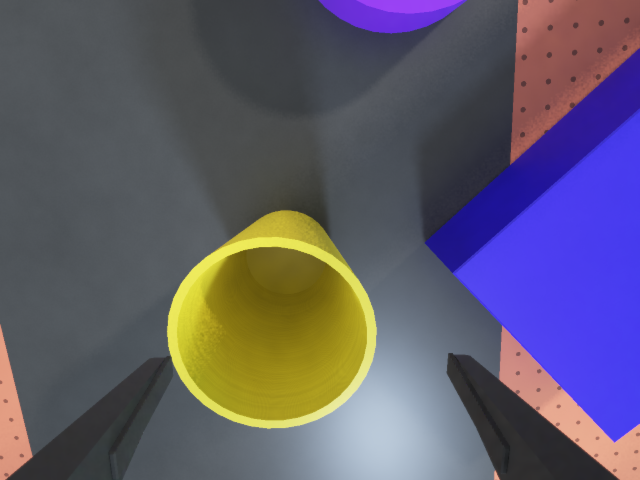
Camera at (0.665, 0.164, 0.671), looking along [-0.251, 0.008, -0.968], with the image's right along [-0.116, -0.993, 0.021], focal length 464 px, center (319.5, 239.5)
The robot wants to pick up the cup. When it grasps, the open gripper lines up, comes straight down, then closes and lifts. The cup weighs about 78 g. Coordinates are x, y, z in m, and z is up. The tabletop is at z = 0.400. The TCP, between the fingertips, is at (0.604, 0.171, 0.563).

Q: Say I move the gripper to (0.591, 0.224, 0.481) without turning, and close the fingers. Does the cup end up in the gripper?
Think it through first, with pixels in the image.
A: Open fingertips: (111, 311) and (274, 310)
Their height above the table: 0.081 m
Way in: clear.
The fingers overlap it by 0.031 m from their tips.
Width at the pads: 0.007 m
Once gripped, the pads press on it about 5° from head-on.
Weight: about 78 g
Center of mass: (281, 285), 0.036 m horizontally from the middle of where it's gripped
The pads can hold that.
Answer: Yes.
